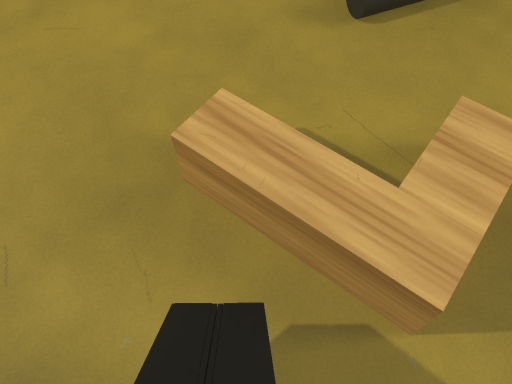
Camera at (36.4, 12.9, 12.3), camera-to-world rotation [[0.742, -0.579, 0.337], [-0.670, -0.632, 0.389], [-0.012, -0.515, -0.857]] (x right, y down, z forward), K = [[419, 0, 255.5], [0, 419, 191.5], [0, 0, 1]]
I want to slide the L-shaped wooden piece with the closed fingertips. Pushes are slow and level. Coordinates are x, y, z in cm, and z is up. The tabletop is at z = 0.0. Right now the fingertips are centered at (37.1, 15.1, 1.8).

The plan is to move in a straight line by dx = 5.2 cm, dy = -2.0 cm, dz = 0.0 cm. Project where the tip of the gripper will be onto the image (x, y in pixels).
(419, 263)

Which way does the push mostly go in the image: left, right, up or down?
right

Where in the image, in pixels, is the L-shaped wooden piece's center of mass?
(358, 196)

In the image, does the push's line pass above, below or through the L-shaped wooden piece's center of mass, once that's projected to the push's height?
Below it

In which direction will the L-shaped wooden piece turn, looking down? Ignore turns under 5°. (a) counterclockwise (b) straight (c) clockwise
a

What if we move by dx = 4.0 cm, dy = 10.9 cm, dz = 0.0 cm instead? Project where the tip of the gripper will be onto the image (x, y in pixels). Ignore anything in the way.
(115, 42)

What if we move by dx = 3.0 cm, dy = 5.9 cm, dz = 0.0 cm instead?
(174, 133)

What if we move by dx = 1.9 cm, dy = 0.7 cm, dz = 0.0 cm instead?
(258, 270)

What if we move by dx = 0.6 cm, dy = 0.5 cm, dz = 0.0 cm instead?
(223, 307)

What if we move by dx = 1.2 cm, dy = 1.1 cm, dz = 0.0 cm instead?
(228, 274)
